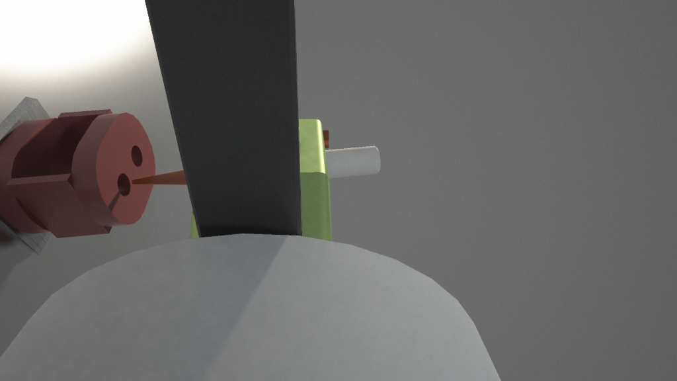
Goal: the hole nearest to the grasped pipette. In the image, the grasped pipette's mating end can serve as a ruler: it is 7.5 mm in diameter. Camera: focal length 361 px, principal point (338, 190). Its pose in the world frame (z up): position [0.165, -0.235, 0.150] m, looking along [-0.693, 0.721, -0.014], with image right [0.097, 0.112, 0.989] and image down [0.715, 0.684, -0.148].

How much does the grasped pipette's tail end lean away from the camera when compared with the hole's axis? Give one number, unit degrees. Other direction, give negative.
1.0
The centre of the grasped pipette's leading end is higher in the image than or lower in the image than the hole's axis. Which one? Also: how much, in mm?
Higher, 0.8 mm
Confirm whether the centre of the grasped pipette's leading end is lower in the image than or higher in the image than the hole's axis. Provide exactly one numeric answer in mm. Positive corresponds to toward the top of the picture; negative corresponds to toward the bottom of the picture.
0.8
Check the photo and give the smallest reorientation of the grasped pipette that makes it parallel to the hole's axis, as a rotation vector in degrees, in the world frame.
[0, 1, 0]
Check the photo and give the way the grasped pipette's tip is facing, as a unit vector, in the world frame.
[0.02, -0.09, -1.00]
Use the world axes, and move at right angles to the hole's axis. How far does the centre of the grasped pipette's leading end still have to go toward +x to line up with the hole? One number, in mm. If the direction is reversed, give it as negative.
1.3
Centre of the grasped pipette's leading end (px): (132, 181)
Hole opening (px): (124, 185)
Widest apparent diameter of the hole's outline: 24 px
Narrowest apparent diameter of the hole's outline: 13 px
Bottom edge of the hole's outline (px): (125, 196)
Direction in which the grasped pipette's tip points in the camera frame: [-0.99, 0.09, -0.06]
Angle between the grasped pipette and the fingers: 91.2 deg
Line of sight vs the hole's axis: 62.2 deg
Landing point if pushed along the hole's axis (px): (125, 182)
